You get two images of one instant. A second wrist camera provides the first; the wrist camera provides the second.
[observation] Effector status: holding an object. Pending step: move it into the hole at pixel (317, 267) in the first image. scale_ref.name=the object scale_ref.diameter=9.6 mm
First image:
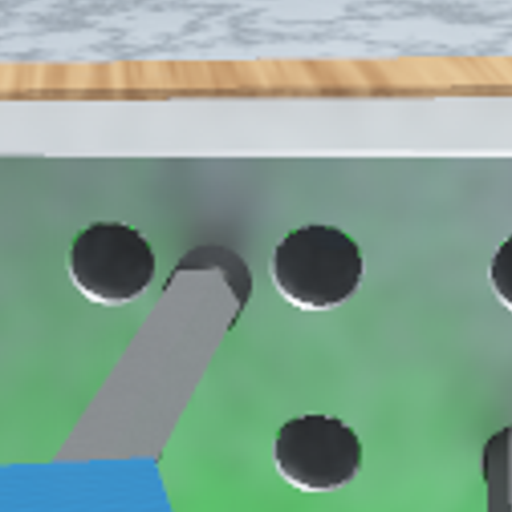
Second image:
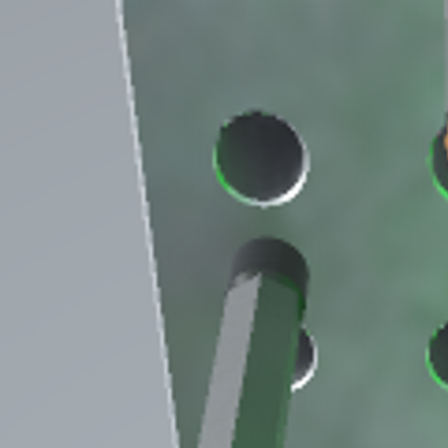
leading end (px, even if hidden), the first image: x=214, y=279
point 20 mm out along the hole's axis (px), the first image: x=301, y=330
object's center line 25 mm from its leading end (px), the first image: x=169, y=353
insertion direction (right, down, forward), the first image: [0.28, -0.40, 0.87]
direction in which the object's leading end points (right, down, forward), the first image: [0.33, -0.37, 0.87]
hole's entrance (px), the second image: x=260, y=159
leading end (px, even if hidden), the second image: x=271, y=269
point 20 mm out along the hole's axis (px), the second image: x=246, y=245
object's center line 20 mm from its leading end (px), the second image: x=255, y=367
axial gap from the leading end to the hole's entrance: 3 mm
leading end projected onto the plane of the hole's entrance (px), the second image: x=272, y=256
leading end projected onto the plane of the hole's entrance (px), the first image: x=217, y=270

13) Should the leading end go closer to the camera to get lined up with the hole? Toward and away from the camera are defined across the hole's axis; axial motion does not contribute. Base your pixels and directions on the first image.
yes

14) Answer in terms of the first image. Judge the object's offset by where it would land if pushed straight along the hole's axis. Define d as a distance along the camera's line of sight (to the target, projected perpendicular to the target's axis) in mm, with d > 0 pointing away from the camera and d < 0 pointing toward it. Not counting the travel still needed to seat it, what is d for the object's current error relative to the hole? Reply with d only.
4

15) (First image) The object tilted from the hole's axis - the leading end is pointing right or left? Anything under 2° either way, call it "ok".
right

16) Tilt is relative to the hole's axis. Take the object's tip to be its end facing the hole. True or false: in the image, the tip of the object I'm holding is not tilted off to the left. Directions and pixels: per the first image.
True

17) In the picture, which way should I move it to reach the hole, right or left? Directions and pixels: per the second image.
left

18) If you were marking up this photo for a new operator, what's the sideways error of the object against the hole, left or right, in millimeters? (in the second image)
Right, 3 mm
